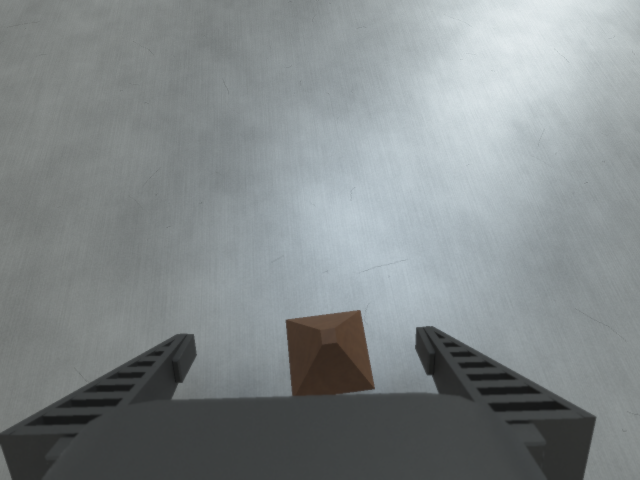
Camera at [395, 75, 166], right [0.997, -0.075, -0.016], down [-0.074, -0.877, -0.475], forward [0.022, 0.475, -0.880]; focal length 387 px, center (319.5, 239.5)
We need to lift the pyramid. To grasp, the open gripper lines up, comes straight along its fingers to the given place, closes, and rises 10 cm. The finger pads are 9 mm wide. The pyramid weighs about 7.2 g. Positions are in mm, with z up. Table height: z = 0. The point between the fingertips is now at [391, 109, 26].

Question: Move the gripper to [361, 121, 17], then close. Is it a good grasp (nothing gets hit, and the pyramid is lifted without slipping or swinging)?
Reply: No
